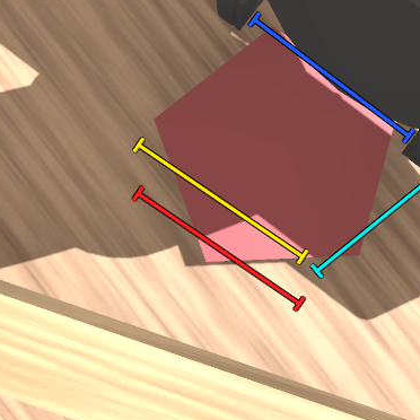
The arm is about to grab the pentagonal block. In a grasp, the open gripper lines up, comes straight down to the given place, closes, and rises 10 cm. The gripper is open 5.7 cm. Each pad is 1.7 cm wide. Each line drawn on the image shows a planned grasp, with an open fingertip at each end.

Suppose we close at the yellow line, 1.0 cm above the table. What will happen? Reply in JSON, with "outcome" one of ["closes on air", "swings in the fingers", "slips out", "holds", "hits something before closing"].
{"outcome": "hits something before closing"}
